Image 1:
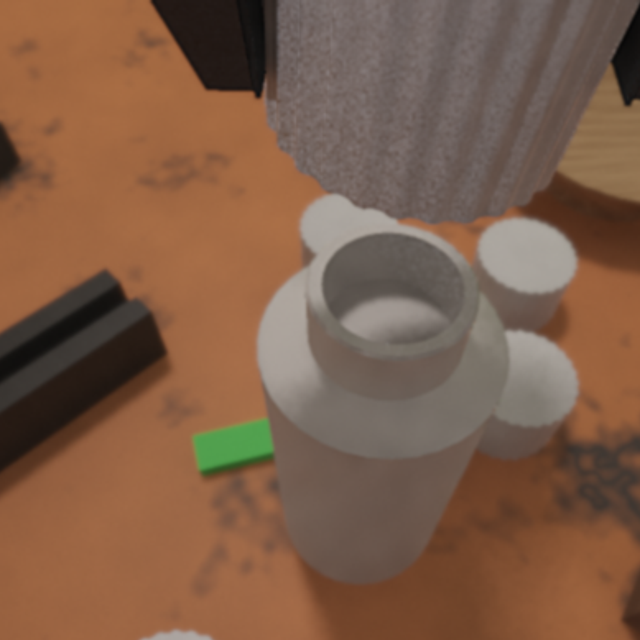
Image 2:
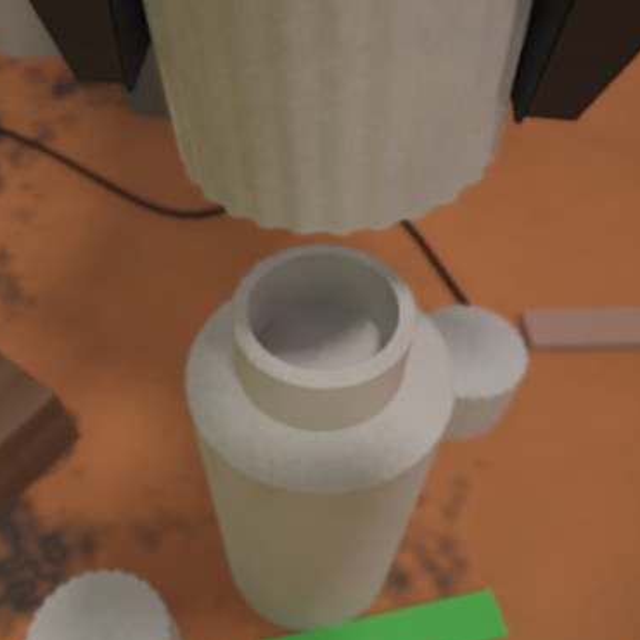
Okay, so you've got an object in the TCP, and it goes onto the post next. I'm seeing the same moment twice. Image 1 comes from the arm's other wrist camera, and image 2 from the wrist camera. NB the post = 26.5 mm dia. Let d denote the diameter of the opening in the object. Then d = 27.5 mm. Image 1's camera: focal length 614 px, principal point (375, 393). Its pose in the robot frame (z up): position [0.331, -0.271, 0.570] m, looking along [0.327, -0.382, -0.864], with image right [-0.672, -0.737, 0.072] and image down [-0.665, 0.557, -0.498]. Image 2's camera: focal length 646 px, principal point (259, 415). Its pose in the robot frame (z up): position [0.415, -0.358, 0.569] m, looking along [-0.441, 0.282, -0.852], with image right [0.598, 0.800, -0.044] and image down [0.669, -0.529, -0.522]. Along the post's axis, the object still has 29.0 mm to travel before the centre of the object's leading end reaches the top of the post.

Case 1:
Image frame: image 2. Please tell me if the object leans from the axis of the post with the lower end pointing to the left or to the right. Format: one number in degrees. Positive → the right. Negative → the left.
3.9
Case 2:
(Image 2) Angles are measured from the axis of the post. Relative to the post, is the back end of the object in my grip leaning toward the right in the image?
No
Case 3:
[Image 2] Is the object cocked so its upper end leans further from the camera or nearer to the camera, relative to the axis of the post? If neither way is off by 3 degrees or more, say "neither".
neither
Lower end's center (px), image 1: (416, 113)
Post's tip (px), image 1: (393, 285)
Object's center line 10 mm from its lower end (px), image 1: (437, 21)
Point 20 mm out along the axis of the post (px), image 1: (409, 179)
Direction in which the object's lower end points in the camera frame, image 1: [-0.14, 0.48, 0.86]
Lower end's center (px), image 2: (336, 124)
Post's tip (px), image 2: (322, 308)
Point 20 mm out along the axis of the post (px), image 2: (329, 194)
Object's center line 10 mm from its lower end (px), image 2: (335, 24)
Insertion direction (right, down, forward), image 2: [0.04, 0.52, 0.85]
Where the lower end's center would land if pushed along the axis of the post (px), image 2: (324, 309)
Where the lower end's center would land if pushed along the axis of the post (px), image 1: (391, 284)
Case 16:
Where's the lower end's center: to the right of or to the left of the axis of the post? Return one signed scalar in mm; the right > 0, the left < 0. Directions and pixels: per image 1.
-0.3
